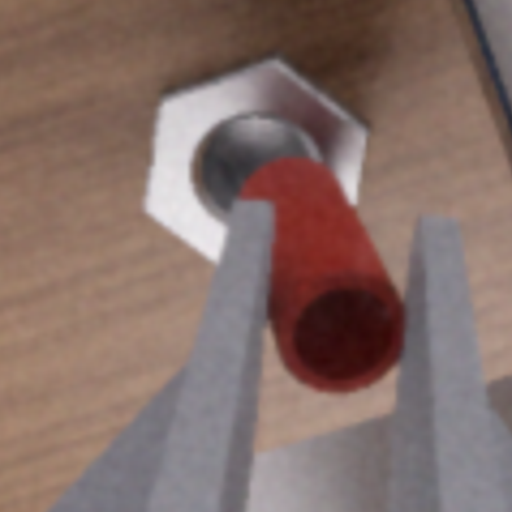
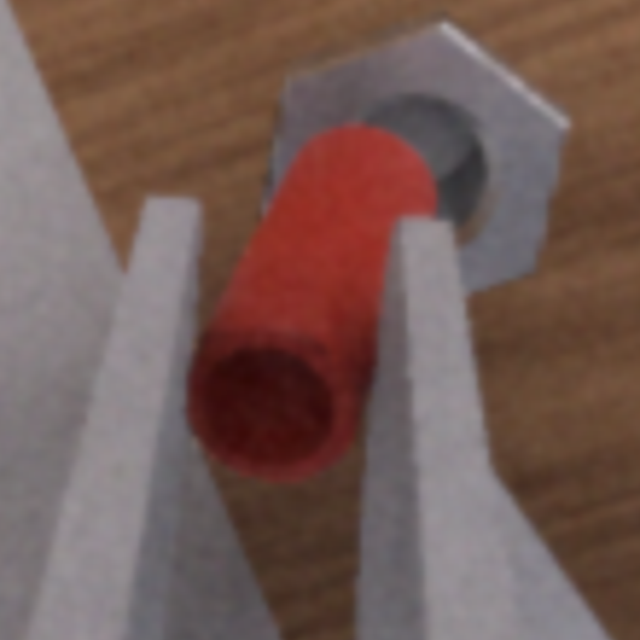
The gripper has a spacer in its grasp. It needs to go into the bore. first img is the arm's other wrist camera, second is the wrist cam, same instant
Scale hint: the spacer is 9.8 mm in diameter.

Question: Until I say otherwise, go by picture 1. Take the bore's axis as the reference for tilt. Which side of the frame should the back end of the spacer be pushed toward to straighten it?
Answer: Left
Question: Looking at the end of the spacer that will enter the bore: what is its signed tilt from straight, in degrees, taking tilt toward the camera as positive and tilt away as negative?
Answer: -5°
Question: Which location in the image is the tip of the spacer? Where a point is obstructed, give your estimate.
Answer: (292, 210)
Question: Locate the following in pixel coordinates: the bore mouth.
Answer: (256, 174)
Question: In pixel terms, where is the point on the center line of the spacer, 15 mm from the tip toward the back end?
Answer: (319, 274)
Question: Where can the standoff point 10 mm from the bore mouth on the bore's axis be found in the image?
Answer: (247, 218)
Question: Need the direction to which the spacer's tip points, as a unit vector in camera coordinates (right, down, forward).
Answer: [-0.19, -0.26, 0.95]
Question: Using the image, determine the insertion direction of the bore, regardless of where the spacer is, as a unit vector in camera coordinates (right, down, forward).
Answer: [0.00, -0.32, 0.95]
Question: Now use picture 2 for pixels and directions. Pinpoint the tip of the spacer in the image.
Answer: (360, 195)
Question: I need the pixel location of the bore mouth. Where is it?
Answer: (413, 178)
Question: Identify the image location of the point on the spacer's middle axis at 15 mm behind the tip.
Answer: (312, 305)
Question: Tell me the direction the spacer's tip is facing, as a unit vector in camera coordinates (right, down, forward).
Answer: [0.19, -0.35, 0.92]
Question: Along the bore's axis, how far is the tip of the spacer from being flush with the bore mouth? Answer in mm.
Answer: 6 mm
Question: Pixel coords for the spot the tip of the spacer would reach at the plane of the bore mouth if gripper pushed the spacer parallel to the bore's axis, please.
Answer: (360, 163)
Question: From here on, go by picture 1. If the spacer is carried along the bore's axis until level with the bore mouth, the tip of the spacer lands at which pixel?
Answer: (295, 185)
